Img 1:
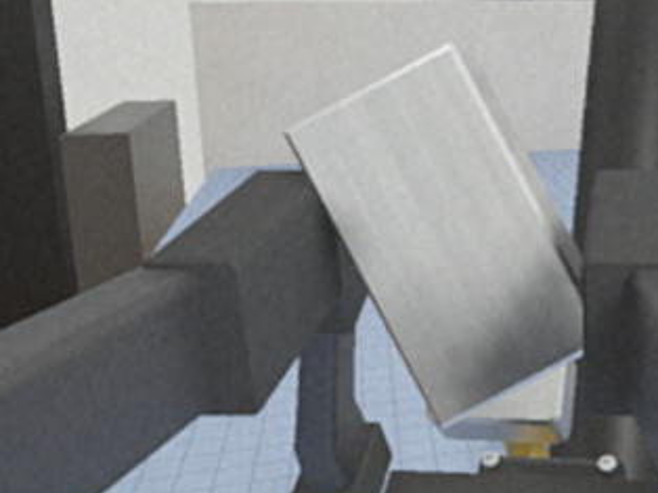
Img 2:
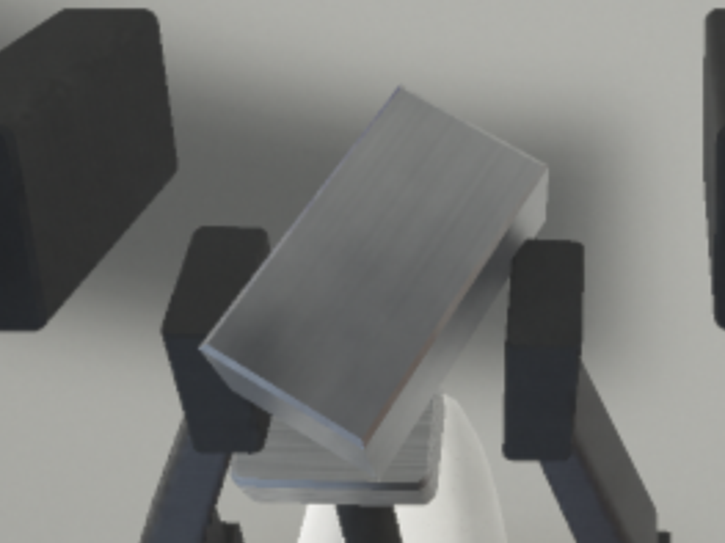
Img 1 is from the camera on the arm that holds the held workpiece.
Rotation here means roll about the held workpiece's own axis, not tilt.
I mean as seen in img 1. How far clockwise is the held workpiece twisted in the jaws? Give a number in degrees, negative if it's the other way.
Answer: -28
